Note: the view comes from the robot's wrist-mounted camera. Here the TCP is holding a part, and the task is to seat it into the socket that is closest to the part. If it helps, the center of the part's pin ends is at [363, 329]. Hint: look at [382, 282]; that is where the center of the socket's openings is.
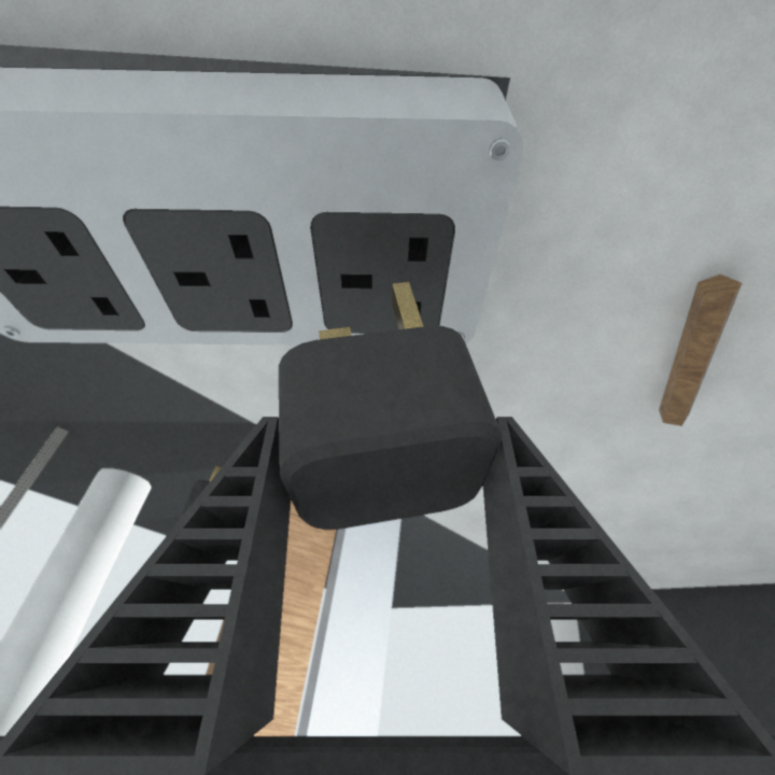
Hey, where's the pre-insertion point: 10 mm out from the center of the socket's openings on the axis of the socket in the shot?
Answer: [382, 305]
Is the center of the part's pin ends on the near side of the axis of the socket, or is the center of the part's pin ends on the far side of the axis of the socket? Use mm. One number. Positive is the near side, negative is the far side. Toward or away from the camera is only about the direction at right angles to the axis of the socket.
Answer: 0
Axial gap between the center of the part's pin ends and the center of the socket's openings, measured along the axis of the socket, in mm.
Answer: 20 mm
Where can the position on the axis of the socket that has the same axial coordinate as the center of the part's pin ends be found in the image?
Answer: [381, 330]
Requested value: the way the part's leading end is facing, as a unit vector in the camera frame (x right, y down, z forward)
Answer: [-0.17, -0.78, 0.60]
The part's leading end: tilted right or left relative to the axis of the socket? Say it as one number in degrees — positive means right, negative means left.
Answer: -10
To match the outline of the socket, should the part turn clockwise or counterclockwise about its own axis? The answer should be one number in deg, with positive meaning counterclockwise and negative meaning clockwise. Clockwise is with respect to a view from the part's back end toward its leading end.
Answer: -1
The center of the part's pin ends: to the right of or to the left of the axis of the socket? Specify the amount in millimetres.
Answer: 5 mm left
